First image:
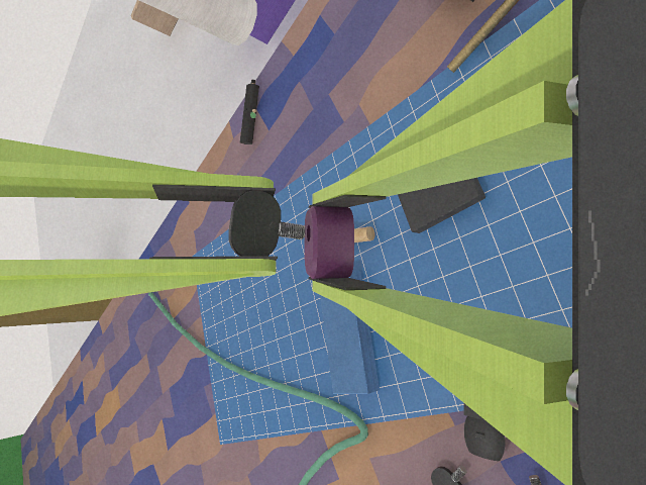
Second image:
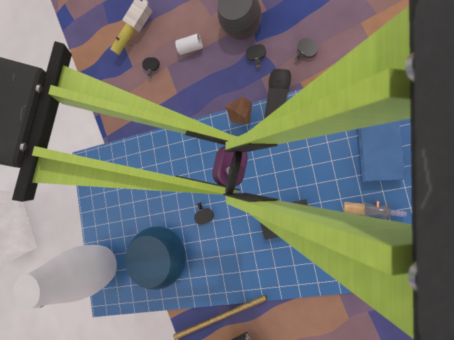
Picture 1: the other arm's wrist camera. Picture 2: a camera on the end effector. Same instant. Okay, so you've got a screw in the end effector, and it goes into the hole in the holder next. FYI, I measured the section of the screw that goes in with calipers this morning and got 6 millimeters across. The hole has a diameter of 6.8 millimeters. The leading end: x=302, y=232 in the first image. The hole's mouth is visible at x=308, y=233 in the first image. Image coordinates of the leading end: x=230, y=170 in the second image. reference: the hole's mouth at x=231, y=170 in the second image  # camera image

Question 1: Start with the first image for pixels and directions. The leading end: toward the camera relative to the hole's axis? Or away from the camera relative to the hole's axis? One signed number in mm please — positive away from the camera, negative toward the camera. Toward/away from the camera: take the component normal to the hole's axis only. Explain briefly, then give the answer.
The first image: leading end at x=302, y=232, hole at x=308, y=233
The second image: leading end at x=230, y=170, hole at x=231, y=170
Let g be the gap along the axis, d the offset away from the first image's camera, and s the offset downward in the first image
s ≈ -0.2 mm
In the first image it looks 2.3 mm out along the axis: 0.98 g + 0.21 d = 2.3
In the second image it looks -0.8 mm out along the axis: 0.31 g + 0.92 d + 0.26 s = -0.8
Solving: g = 2.7 mm, d = -1.7 mm
So: -1.7
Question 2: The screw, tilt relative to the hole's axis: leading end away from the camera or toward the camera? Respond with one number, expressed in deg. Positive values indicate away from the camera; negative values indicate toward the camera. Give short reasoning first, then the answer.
If it were straight, the screw would be seen about 79° from end-on
It's seen about 68° from end-on
Its tail end leans 79 - 68 = 11° toward the camera, so its leading end points away from the camera
So: 11
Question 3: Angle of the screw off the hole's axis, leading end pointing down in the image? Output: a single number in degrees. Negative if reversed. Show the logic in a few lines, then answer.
Leading end at x=302, y=232
20 mm back along its center line: x=252, y=224
If it were straight, that would be at x=250, y=232
The difference has a component of 7.4 px up in the image
At about 2.68 px/mm, that's 7.4 / 2.68 = 2.8 mm
Its tail end leans asin(2.8 / 20) = 8° that way, so its leading end points down in the image
So: 8
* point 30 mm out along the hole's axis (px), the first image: x=230, y=232
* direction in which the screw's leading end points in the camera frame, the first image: [0.89, 0.13, 0.43]
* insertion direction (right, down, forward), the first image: [0.97, 0.00, 0.24]
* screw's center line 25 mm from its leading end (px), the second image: x=234, y=173
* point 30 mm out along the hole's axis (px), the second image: x=248, y=170
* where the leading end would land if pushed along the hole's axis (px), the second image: x=229, y=170
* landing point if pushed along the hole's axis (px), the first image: x=309, y=232
